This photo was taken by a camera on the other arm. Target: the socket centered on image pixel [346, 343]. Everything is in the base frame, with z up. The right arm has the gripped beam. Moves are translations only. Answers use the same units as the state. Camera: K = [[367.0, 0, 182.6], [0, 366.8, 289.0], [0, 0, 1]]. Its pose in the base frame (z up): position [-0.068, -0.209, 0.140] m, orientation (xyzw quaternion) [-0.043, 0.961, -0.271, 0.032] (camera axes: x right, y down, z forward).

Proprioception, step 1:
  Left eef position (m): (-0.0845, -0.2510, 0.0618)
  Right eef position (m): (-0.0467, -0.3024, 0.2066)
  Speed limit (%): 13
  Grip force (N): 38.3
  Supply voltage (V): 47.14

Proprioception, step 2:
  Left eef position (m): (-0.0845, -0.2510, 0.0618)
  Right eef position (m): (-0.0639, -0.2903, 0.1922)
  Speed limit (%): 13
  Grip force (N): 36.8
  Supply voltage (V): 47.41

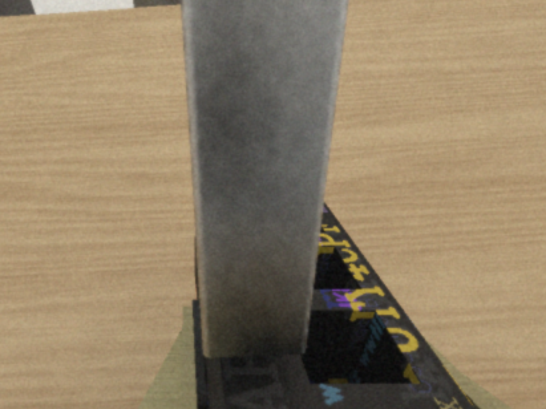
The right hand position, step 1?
(-0.0467, -0.3024, 0.2066)
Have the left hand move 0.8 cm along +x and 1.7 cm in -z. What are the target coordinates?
(-0.0765, -0.2510, 0.0448)
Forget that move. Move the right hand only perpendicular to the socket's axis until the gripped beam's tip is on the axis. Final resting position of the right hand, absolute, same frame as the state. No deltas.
(-0.0807, -0.2917, 0.1917)
